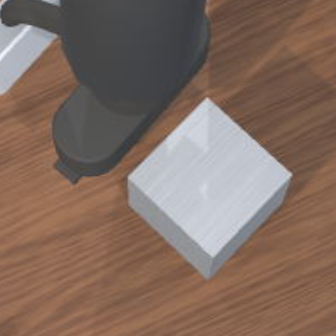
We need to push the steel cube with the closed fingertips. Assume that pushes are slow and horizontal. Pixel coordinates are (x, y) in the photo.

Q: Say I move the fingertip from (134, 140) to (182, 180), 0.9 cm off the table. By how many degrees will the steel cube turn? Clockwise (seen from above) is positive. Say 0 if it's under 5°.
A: 0
